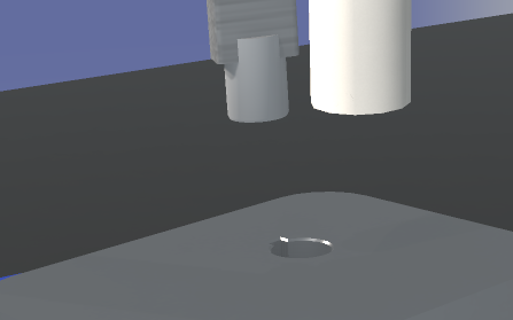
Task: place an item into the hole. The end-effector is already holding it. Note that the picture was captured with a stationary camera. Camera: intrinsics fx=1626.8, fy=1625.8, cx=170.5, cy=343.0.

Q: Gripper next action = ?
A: Swing the item's top 2° to the right, pivoting on its bottom. Turn it 31° anticlockwise, as seen from its top. Move the item 5.3 mm to the right and 8.8 mm away from the viewer. Then slide it straight in.
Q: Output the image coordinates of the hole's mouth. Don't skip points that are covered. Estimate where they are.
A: (301, 247)
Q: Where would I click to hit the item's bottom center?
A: (258, 115)
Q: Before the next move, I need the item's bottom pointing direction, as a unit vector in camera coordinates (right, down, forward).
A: [0.08, 0.93, 0.35]
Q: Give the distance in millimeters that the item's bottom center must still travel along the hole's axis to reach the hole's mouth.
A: 21.3 mm
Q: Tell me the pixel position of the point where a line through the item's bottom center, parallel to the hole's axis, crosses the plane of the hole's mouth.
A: (263, 268)
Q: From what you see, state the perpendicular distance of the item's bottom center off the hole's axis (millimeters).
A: 10.3
